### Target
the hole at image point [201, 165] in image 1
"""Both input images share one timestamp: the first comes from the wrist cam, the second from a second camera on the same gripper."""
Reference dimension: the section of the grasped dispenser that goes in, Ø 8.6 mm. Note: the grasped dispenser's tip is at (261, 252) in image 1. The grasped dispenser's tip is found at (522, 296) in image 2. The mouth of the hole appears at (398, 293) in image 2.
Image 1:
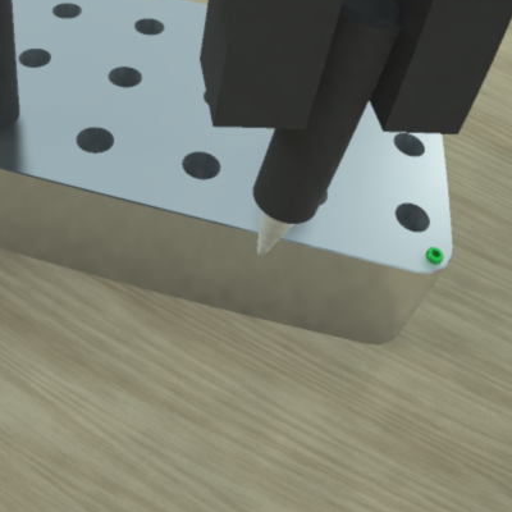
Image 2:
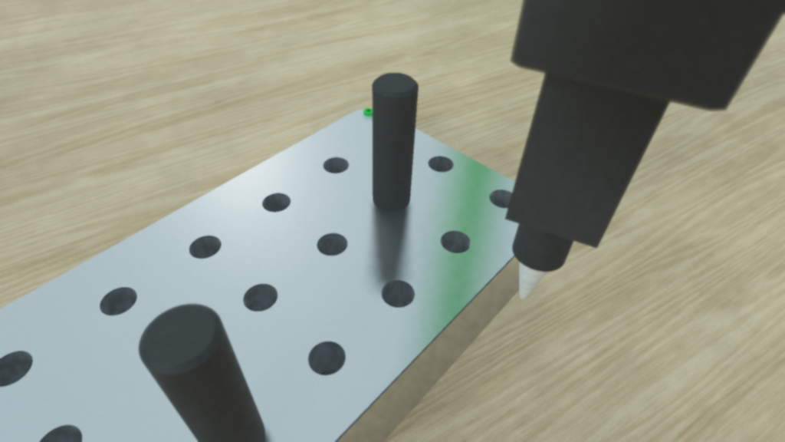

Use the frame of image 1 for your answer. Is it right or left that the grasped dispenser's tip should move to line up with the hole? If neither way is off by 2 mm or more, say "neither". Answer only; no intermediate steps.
Left
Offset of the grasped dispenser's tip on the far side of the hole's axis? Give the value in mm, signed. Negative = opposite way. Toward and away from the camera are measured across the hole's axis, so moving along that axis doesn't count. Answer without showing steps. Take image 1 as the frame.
-27.5
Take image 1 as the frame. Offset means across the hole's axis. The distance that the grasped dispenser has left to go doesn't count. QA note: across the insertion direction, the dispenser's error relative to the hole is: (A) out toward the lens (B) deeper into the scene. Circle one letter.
A
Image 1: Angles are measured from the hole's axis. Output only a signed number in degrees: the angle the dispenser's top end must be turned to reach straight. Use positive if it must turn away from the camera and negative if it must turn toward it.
-1.5
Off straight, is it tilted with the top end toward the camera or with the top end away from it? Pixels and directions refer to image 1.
Top away
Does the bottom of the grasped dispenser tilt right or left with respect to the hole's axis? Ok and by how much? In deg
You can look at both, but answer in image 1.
Left, 3.6°
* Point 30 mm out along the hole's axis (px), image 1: (219, 64)
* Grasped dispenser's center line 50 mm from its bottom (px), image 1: (346, 47)
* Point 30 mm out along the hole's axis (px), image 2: (402, 217)
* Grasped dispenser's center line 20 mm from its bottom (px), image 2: (542, 241)
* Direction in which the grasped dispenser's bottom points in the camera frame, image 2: [-0.05, 0.74, 0.67]
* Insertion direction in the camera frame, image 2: [-0.03, 0.70, 0.72]
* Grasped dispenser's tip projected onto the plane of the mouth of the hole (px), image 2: (516, 313)
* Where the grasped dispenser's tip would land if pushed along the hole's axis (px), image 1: (253, 273)
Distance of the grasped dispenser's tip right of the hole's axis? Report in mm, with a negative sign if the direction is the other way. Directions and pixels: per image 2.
32.4
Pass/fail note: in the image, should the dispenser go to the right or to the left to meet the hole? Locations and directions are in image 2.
To the left
